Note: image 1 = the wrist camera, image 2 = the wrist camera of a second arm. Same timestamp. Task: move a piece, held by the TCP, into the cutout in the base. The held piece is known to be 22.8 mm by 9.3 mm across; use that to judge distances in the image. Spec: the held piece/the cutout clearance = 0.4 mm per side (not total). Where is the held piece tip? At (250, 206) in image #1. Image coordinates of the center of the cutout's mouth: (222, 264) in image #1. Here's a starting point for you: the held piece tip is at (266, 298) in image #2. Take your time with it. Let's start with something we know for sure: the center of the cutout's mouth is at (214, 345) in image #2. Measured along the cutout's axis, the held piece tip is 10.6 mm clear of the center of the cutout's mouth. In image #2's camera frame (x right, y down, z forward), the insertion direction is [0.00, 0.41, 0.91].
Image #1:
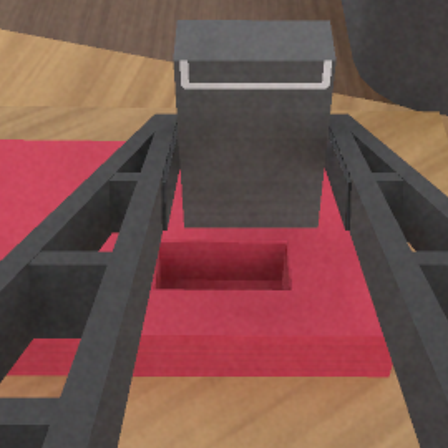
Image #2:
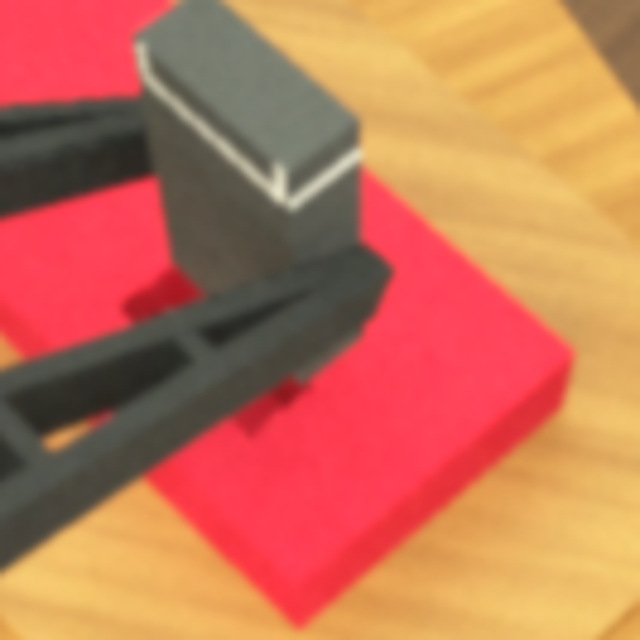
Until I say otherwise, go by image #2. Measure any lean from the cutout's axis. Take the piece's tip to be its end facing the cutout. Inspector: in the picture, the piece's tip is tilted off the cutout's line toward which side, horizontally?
Right

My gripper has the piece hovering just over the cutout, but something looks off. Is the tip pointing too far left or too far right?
Too far right.

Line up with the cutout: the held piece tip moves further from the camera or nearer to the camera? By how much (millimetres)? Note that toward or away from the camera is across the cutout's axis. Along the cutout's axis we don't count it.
further, 0.9 mm

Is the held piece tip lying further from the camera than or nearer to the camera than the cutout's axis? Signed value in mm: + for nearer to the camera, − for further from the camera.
0.9

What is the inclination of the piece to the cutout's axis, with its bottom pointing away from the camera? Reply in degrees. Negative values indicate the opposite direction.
-1
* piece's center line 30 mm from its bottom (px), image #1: (253, 77)
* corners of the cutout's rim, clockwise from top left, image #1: (158, 240), (286, 241), (290, 288), (155, 287)
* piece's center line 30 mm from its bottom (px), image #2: (248, 126)
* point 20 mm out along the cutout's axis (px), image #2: (205, 246)
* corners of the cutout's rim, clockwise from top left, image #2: (117, 308), (181, 259), (313, 383), (250, 435)
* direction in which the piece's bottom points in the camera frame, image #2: [0.04, 0.42, 0.91]
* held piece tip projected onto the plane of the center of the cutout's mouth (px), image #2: (268, 348)
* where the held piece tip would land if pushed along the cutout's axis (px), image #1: (248, 244)

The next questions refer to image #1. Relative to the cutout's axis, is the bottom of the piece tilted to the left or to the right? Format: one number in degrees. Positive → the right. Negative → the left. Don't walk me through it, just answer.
2
